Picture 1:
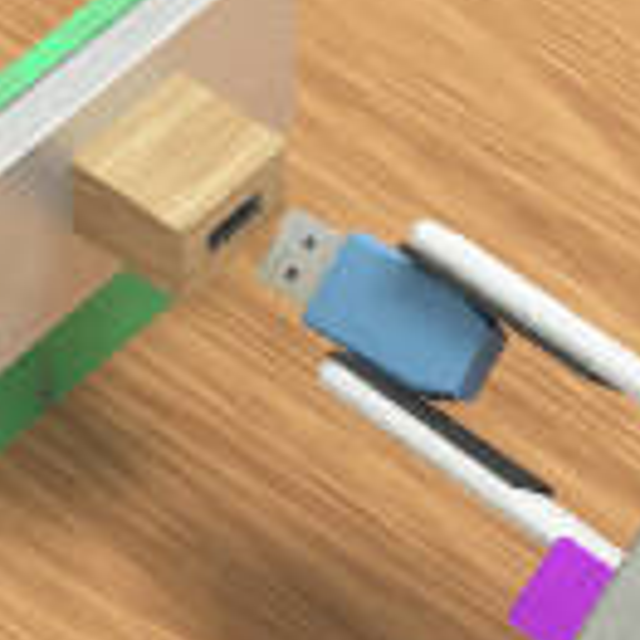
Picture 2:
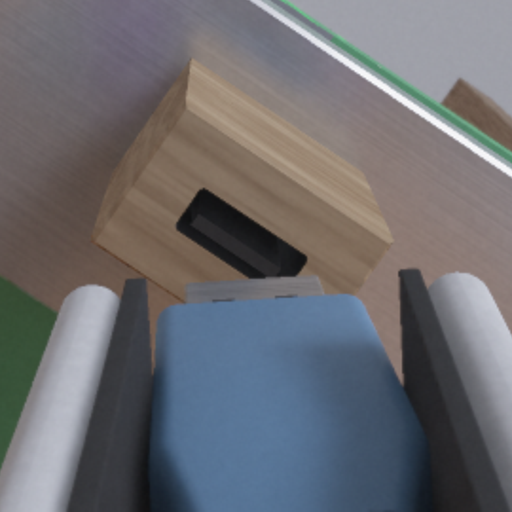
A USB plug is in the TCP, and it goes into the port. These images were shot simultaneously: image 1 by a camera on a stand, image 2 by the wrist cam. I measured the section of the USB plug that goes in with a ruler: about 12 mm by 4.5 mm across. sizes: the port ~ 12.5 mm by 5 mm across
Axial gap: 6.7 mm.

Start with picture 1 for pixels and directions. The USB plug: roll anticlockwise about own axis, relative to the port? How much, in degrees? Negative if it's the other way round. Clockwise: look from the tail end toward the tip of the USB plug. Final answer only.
37
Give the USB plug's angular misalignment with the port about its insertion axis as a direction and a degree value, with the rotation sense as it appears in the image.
anticlockwise 37 deg
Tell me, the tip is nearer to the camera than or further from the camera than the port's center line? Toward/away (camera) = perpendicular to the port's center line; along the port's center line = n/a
further
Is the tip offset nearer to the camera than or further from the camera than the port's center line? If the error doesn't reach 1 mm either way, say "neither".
further
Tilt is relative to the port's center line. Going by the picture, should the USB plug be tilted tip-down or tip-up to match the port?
tip-up
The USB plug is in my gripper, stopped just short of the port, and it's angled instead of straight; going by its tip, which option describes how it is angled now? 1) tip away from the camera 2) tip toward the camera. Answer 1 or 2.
1
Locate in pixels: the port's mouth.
(234, 222)
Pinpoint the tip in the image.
(278, 244)
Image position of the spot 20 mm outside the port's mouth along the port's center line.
(335, 289)
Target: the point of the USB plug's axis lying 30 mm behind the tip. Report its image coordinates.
(431, 336)
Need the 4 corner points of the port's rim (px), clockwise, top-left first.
(206, 235), (261, 188), (261, 210), (206, 257)
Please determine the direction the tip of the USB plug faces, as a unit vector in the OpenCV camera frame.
[-0.77, -0.45, 0.46]
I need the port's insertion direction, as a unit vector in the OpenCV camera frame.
[-0.77, -0.49, 0.40]
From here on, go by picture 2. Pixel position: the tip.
(252, 303)
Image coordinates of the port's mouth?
(241, 242)
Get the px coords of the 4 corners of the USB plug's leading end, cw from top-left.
(184, 282), (317, 274), (320, 323), (187, 332)
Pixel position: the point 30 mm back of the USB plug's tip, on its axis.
(286, 483)
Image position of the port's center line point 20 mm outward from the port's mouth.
(247, 339)
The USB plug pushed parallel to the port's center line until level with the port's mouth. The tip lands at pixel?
(250, 273)
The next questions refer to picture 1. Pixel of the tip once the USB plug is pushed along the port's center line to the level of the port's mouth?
(245, 222)
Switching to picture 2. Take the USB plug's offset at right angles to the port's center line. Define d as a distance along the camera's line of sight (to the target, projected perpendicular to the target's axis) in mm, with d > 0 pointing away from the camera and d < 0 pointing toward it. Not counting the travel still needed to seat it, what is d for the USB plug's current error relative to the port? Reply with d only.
3
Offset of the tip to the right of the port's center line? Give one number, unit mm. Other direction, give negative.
1
